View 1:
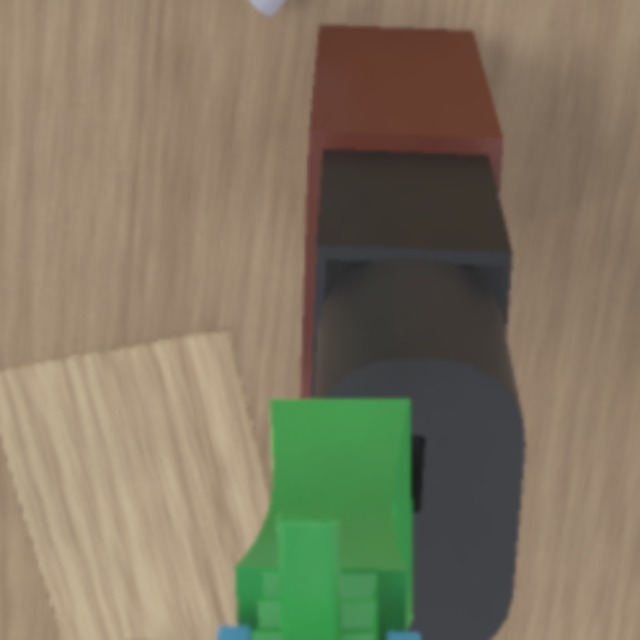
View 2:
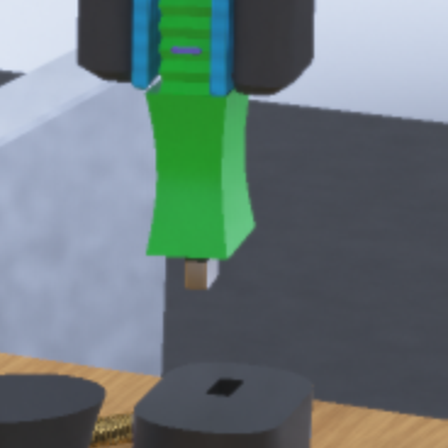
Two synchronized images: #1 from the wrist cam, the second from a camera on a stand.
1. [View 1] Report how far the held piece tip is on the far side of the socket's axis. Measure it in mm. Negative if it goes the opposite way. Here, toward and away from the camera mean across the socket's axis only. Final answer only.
-7
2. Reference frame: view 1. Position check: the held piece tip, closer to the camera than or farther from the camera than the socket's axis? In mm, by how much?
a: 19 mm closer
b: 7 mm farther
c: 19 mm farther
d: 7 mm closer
d
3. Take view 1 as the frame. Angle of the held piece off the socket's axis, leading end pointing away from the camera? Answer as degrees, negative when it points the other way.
1
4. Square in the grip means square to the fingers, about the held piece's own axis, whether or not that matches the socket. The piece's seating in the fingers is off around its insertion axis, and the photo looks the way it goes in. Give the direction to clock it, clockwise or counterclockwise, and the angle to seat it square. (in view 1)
clockwise, 3°
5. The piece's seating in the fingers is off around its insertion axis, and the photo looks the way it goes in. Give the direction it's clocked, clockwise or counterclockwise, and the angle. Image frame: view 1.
counterclockwise, 3°
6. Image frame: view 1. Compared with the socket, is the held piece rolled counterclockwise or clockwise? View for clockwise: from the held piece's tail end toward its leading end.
counterclockwise
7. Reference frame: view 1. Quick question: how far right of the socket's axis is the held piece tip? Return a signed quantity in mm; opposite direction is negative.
-5
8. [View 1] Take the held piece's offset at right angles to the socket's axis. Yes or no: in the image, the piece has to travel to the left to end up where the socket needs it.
No
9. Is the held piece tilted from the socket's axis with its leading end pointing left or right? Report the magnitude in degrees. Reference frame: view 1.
right, 3°
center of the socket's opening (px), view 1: [405, 473]
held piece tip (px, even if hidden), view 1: [346, 471]
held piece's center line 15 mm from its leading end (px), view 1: [334, 587]
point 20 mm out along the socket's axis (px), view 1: [413, 620]
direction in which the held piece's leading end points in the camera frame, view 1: [0.05, -0.28, 0.96]
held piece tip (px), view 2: [201, 282]
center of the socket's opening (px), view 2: [225, 387]
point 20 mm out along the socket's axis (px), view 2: [231, 234]
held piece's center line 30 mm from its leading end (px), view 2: [200, 53]
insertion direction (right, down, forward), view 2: [0.00, 0.98, 0.20]
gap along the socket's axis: 11 mm
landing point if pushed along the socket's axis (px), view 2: [197, 367]
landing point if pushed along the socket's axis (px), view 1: [347, 399]
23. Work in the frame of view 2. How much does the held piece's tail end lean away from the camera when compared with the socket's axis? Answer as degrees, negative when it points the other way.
1
